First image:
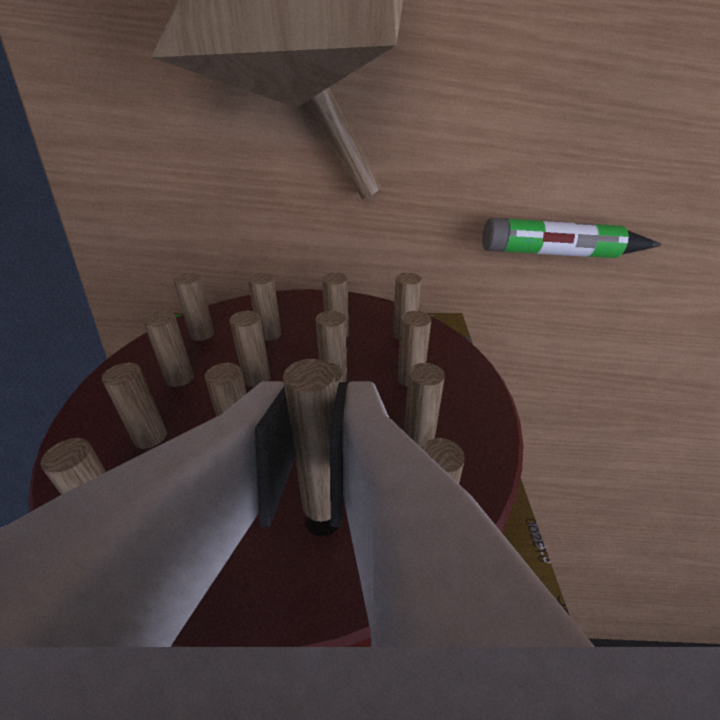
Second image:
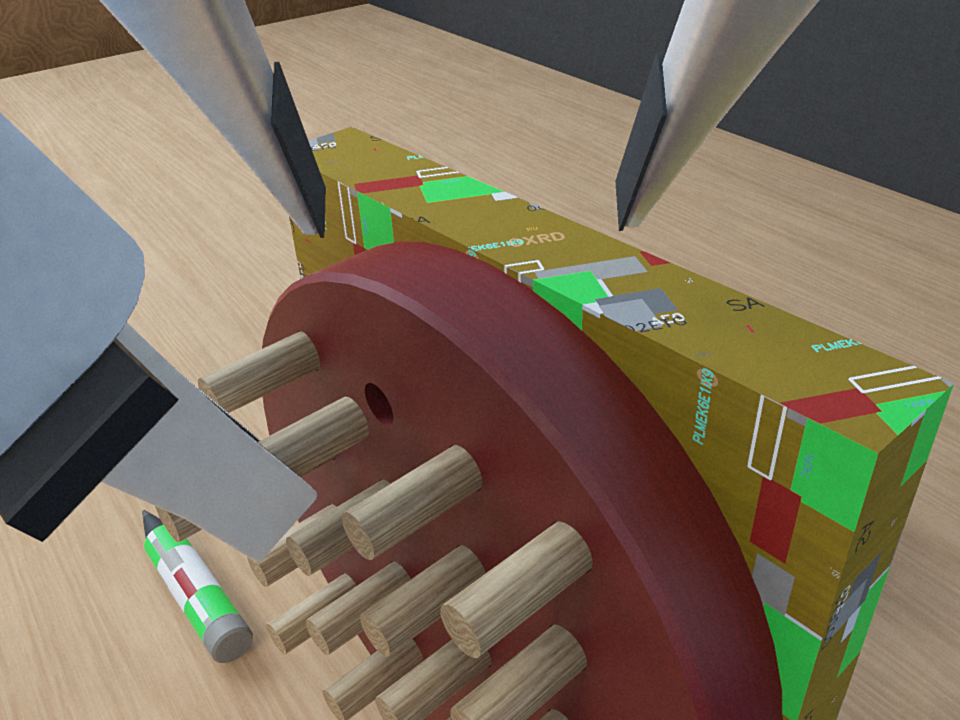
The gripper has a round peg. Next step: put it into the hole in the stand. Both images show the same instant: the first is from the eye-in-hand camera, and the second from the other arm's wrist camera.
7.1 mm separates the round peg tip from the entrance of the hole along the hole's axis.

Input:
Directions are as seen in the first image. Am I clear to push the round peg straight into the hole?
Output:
Yes. It's lined up and straight, so push it straight in.
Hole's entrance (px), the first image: [323, 517]
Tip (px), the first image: [322, 503]
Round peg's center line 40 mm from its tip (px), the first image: [311, 403]
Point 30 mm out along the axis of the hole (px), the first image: [316, 451]
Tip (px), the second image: [354, 417]
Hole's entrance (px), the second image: [378, 404]
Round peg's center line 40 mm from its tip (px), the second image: [202, 499]
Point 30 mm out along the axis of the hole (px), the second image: [271, 462]
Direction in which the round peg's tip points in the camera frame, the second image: [0.75, -0.41, 0.53]
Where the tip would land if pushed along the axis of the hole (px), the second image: [378, 404]
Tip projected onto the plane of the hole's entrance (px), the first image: [323, 517]
